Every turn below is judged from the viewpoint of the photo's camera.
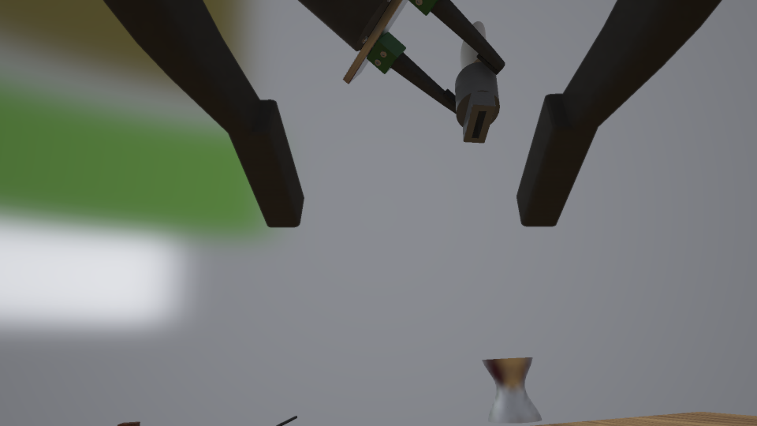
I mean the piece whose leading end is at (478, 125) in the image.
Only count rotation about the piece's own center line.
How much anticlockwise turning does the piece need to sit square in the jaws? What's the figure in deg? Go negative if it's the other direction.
-27
